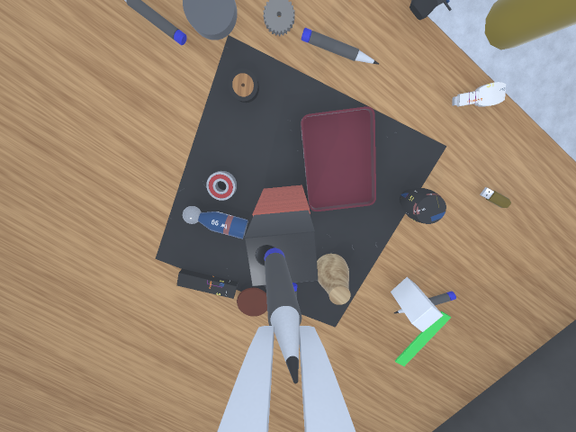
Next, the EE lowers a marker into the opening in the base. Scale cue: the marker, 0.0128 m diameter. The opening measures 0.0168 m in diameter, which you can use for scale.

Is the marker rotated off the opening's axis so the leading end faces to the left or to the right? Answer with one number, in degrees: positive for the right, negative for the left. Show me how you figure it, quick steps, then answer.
Leading end at [274, 257]
50 mm back along its center line: [281, 296]
If it were straight, that would be at [269, 307]
The difference has a component of 10.1 px to the right
At about 2.24 px/mm, that's 10.1 / 2.24 = 4.5 mm
Its tail end leans asin(4.5 / 50) = 5° that way, so its leading end points to the left
So: -5
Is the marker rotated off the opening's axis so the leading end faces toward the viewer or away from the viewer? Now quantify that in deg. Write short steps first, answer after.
If it were straight, the marker would be seen about 27° from end-on
It's seen about 20° from end-on
Its tail end leans 27 - 20 = 7° toward the viewer, so its leading end points away from the viewer
So: 7° away
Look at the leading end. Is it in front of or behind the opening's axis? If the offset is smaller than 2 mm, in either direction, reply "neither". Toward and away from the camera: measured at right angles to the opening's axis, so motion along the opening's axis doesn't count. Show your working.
Leading end at [274, 257], opening at [267, 255]
Gap along the axis ≈ 26.6 mm
Pushed straight in, it lands at [276, 240]
Its miss has a component of 15.7 px toward the viewer
Scale that way ≈ 1.24 px/mm
Offset = 15.7 / 1.24 = 12.7 mm
So: In front
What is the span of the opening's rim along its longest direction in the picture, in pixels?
22
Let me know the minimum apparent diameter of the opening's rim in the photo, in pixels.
20
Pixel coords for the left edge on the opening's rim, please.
[256, 254]
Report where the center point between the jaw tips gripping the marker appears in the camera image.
[286, 330]
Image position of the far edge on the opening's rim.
[265, 265]
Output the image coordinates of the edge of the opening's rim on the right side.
[278, 256]
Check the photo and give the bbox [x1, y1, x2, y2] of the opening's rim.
[255, 245, 278, 265]
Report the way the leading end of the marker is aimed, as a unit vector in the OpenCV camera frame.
[-0.11, -0.20, 0.97]
